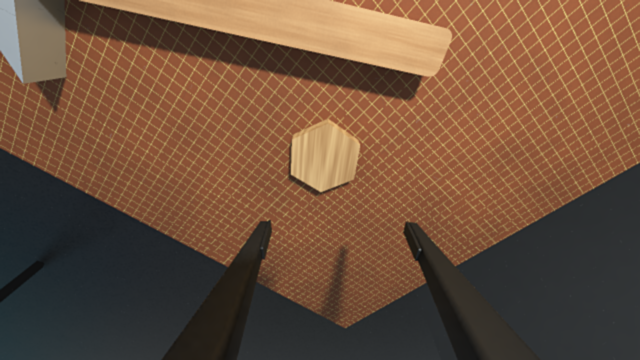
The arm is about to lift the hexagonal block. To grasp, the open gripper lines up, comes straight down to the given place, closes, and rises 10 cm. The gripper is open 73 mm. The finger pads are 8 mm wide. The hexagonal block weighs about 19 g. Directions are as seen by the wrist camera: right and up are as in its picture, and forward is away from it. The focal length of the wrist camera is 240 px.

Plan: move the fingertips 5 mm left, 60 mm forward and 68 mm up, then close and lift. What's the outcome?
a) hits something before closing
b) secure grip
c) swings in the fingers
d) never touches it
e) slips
e

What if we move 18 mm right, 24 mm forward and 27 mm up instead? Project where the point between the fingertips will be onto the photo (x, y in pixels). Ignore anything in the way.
[363, 177]

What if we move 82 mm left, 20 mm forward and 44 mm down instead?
[205, 290]
